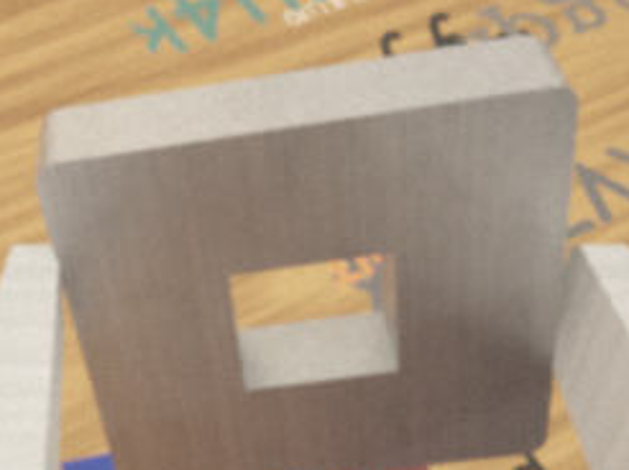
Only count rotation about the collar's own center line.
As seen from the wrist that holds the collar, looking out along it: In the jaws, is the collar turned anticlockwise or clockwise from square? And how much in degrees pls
Anticlockwise, 10°
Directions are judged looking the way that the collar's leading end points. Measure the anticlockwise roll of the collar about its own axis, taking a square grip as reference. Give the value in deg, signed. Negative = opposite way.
10
